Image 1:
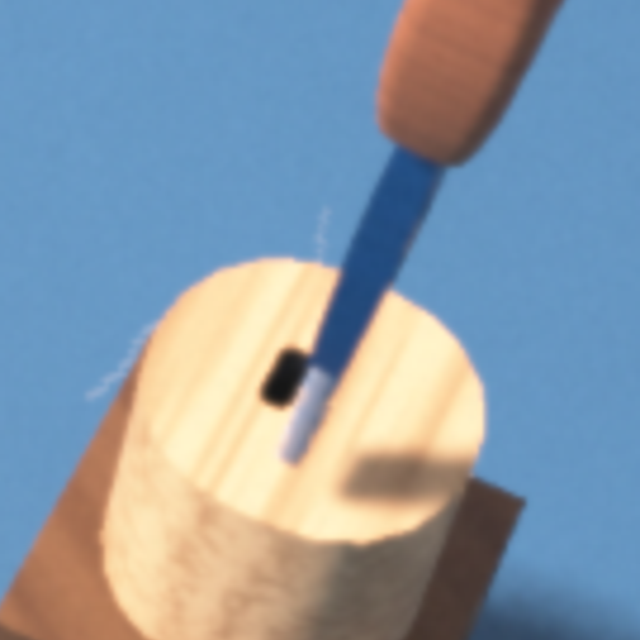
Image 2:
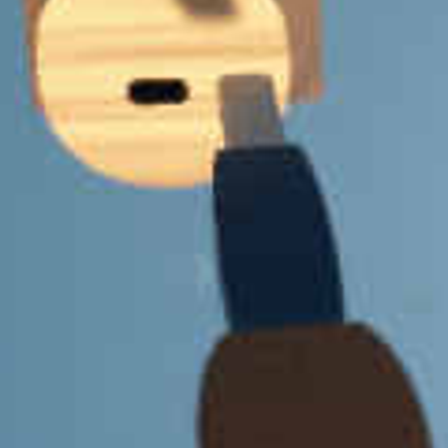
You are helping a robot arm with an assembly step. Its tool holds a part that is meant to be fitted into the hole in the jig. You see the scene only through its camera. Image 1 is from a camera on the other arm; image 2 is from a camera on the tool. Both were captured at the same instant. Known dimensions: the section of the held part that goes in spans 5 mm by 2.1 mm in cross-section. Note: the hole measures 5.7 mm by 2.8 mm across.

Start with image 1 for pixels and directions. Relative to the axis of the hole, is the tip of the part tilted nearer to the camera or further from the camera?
further
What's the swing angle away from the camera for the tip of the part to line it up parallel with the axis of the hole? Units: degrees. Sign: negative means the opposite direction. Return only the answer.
-5
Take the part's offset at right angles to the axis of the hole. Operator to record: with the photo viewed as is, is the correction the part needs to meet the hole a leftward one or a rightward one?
Leftward
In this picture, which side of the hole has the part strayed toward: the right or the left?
It has strayed toward the right.
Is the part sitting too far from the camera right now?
No
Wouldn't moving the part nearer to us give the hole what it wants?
No
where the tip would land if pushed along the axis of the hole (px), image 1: (286, 479)
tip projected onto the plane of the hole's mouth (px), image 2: (243, 55)
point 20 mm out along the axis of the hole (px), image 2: (150, 207)
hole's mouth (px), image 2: (157, 91)
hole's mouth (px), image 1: (286, 377)
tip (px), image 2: (244, 83)
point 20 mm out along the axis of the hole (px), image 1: (335, 215)
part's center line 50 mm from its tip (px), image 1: (468, 47)
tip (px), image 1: (299, 437)
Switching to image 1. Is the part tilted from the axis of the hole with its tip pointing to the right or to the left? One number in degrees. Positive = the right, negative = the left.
-3
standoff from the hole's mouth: 5.5 mm
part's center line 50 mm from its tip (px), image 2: (301, 399)
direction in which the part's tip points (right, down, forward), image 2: [-0.13, -0.45, 0.88]
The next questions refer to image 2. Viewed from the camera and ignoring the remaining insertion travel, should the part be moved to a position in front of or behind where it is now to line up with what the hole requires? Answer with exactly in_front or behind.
behind
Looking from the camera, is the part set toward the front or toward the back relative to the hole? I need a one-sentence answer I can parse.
It is set toward the front.
